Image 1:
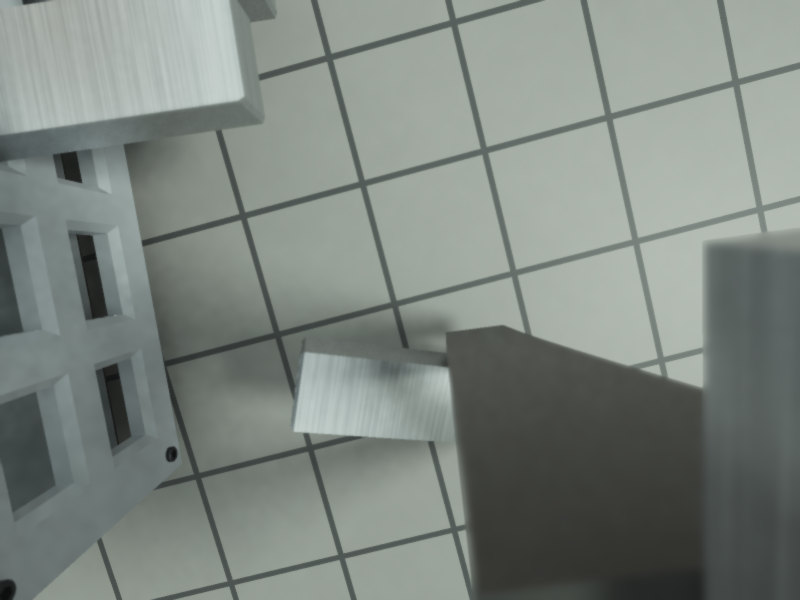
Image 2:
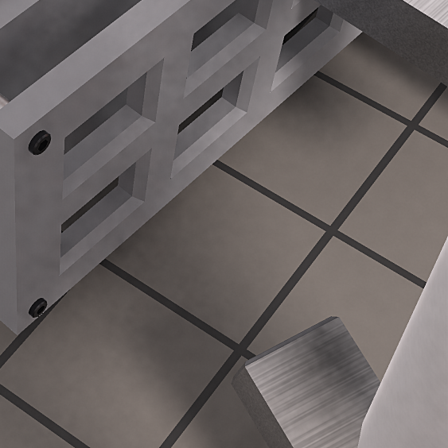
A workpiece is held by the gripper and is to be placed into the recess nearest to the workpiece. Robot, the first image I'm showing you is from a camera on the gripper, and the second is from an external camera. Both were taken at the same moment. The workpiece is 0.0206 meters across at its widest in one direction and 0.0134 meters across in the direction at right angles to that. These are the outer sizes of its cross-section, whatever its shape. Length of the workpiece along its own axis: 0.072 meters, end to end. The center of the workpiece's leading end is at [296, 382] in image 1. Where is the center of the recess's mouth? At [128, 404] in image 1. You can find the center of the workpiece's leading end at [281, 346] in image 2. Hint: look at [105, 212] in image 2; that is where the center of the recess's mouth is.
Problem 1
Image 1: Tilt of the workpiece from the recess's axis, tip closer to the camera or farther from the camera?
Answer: Closer
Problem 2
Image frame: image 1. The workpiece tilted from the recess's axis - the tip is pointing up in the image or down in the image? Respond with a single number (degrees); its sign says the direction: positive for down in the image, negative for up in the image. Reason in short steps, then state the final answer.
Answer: Tip at [296, 382]
30 mm back along its center line: [408, 392]
If it were straight, that would be at [411, 367]
The difference has a component of 25.4 px down in the image
At about 3.85 px/mm, that's 25.4 / 3.85 = 6.6 mm
Its rear end leans asin(6.6 / 30) = 13° that way, so its tip points up in the image
So: -13
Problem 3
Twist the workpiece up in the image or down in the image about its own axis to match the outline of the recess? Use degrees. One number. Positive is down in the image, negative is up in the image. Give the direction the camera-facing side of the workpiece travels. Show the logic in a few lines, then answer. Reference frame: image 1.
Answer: Across its tip, its midline runs from [291, 415] to [301, 347]
Matched to the recess, that would run from [291, 417] to [301, 346]
So it's rolled about 6° down in the image
So: -6
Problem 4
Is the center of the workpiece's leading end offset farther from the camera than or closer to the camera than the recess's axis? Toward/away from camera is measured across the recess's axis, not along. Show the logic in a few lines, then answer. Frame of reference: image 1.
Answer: Image 1: tip at [296, 382], recess at [128, 404]
Image 2: tip at [281, 346], recess at [105, 212]
Let g be the gap along the axis, d the offset away from image 1's camera, and s the offset downward in image 1
s ≈ -0.2 mm
In image 1 it looks 36.9 mm out along the axis: 0.83 g + 0.55 d = 36.9
In image 2 it looks -0.9 mm across the axis (down is positive): 0.67 d + 0.75 s = -0.9
Solving: g = 45.2 mm, d = -1.1 mm
So: Closer
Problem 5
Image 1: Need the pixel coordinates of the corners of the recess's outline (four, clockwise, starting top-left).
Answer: [101, 370], [138, 356], [152, 433], [118, 457]
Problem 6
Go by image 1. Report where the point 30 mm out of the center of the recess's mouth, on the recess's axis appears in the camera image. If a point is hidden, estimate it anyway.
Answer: [240, 389]
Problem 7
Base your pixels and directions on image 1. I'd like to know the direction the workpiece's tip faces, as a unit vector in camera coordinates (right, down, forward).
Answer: [-0.97, -0.13, -0.21]
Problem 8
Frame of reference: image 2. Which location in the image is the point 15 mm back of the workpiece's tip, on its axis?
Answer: [324, 416]
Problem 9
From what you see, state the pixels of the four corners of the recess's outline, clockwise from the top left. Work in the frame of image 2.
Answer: [68, 224], [144, 159], [139, 201], [66, 264]
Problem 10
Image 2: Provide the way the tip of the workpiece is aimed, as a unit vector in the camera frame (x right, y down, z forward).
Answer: [-0.47, -0.83, 0.30]
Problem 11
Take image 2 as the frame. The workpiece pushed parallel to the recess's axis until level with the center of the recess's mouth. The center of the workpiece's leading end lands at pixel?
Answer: [106, 208]
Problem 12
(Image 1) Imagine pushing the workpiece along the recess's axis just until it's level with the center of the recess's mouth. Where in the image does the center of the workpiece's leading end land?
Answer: [125, 404]
